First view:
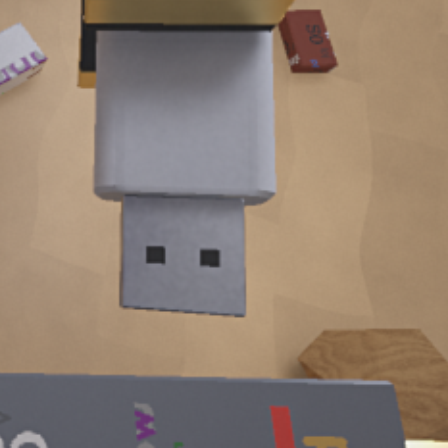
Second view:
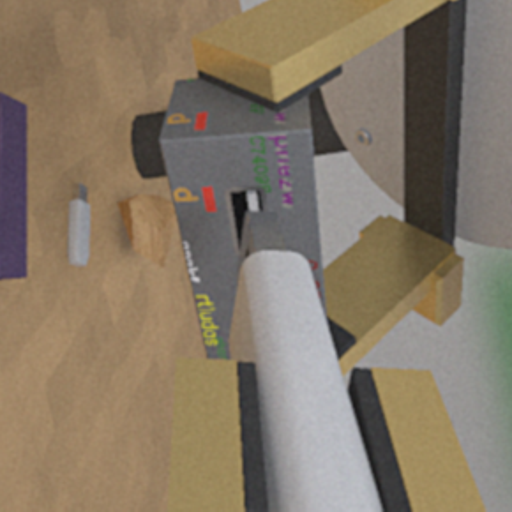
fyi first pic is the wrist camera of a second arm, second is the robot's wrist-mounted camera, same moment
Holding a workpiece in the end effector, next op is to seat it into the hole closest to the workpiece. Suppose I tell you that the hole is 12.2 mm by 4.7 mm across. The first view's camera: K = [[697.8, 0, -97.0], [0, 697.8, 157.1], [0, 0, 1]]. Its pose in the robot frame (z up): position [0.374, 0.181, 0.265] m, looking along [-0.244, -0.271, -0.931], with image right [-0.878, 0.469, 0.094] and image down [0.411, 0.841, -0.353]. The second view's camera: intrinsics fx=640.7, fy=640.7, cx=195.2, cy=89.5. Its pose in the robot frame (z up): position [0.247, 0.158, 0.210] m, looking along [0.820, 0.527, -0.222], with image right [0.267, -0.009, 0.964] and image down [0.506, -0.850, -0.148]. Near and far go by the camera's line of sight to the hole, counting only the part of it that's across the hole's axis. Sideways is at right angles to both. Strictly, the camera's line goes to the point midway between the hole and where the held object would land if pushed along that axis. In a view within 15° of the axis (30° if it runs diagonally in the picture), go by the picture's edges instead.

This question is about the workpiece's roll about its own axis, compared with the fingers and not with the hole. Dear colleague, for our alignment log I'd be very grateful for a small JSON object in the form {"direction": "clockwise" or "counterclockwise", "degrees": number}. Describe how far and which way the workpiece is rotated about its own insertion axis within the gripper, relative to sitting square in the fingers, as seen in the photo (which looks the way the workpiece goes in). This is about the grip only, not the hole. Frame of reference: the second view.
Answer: {"direction": "clockwise", "degrees": 3}

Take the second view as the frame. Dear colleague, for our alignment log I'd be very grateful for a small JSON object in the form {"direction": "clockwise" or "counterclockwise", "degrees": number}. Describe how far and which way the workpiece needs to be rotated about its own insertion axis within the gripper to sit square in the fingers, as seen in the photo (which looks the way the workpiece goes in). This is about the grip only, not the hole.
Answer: {"direction": "counterclockwise", "degrees": 3}

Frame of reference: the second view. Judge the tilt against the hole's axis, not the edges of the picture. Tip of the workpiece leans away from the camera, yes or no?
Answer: Yes
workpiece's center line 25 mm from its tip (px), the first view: (179, 83)
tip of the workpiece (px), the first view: (179, 312)

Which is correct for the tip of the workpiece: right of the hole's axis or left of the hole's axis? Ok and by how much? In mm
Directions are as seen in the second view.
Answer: right, 1.1 mm

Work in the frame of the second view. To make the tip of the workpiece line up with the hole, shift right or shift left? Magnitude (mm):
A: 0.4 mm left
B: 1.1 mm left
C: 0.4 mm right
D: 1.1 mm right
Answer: B
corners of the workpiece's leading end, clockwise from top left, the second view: (246, 209), (277, 211), (265, 276), (235, 275)
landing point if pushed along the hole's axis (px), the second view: (256, 213)

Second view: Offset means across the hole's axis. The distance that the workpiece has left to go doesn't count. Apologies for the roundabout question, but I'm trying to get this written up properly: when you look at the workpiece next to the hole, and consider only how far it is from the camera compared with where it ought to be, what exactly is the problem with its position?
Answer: It's too close to the camera

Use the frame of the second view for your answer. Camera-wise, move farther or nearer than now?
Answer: Farther

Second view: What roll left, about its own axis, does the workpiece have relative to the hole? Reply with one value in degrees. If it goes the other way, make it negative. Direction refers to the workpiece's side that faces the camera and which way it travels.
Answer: -15

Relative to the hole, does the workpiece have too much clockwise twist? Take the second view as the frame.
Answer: Yes.
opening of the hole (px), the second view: (249, 221)
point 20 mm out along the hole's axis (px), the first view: (148, 194)
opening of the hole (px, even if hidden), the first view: (167, 380)
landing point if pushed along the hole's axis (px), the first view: (187, 380)

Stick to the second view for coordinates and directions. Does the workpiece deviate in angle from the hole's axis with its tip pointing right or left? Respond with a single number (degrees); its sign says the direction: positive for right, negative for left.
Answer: -8

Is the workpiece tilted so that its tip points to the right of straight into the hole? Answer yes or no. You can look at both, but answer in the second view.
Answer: no
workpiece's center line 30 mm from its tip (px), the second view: (292, 430)
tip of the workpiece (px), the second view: (255, 243)
